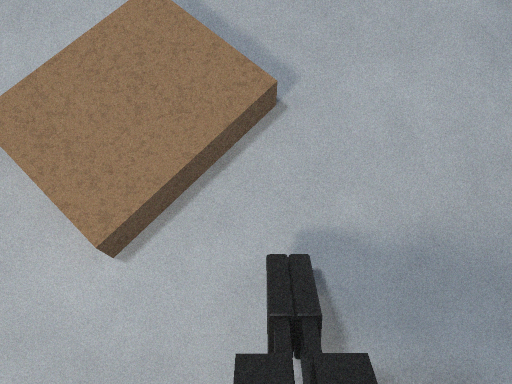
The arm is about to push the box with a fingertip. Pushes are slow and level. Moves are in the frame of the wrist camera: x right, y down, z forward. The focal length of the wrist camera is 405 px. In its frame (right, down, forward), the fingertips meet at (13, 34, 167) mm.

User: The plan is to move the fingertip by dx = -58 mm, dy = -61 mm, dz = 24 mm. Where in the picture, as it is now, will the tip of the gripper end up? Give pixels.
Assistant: (161, 135)

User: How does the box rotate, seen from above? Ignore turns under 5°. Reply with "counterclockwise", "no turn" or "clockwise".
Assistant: no turn

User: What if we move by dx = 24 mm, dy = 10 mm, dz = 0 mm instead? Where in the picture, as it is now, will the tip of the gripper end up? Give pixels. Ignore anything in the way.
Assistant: (346, 298)

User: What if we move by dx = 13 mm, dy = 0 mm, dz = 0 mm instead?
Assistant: (319, 273)
